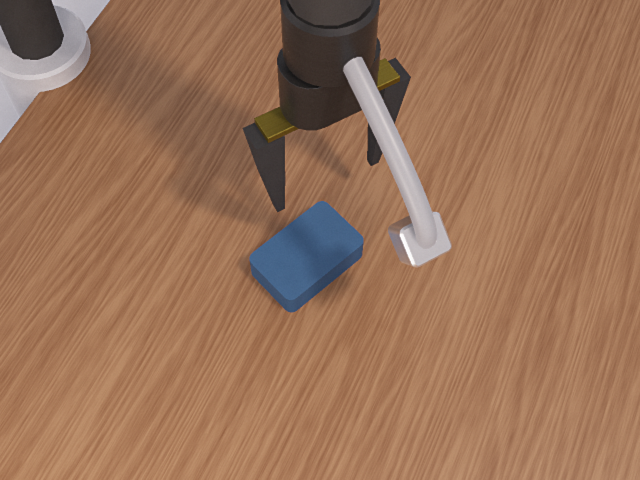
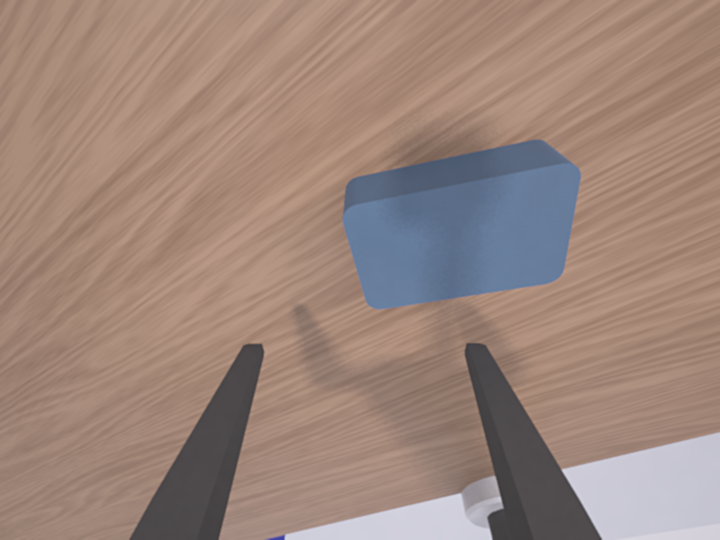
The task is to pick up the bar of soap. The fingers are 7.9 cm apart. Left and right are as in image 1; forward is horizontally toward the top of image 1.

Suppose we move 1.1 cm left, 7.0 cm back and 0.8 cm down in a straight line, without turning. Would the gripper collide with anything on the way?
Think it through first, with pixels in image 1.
Path of the gripper's tip: (326, 184) to (312, 268)
Height above the table: 4.6 cm to 3.8 cm
Nothing is in the way.
Answer: No.
